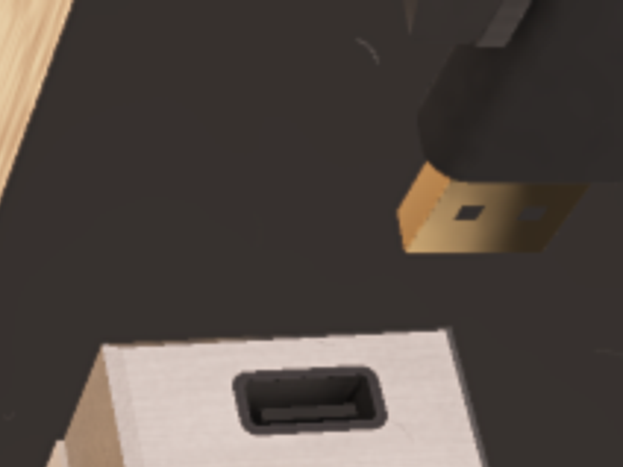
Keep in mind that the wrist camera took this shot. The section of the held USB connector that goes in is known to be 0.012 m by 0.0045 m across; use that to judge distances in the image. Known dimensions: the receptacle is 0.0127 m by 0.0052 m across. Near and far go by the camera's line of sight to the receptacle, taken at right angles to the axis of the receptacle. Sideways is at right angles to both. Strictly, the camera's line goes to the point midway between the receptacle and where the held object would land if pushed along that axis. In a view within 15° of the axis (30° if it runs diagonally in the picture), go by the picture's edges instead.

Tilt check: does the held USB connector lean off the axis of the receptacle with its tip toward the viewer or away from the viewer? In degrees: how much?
0°
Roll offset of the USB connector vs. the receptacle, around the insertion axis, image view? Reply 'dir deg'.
cw 4
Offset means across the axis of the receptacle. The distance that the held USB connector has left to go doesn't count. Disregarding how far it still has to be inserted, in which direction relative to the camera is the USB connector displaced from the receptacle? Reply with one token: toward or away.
away
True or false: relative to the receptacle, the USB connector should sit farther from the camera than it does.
False
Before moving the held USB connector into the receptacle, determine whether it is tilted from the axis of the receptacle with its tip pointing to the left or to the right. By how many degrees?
0°
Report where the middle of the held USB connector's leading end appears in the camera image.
x=468, y=232
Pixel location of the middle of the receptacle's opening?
x=309, y=400
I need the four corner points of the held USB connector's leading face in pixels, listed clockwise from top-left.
x=395, y=210, x=533, y=211, x=542, y=254, x=403, y=253
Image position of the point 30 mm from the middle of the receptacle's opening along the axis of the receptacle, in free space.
x=424, y=213
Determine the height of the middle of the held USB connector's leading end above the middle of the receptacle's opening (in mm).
27.2
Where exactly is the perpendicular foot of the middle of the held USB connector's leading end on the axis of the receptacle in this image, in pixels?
x=412, y=233
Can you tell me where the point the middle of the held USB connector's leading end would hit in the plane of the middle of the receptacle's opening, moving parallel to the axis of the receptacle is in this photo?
x=358, y=399
